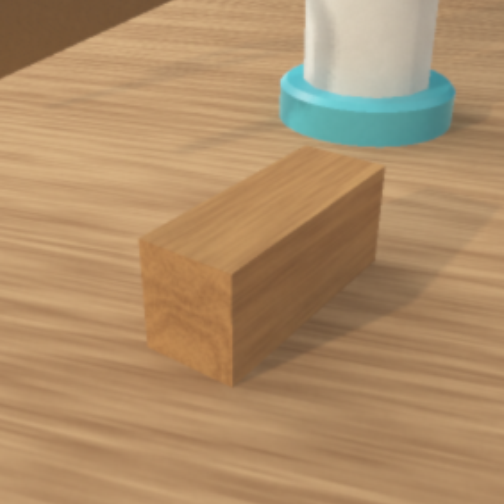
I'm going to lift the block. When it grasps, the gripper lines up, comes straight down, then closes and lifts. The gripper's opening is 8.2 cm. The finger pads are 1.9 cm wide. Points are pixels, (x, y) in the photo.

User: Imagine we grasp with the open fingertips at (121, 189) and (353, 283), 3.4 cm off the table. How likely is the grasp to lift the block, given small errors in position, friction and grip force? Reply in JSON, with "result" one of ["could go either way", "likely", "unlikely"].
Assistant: {"result": "could go either way"}
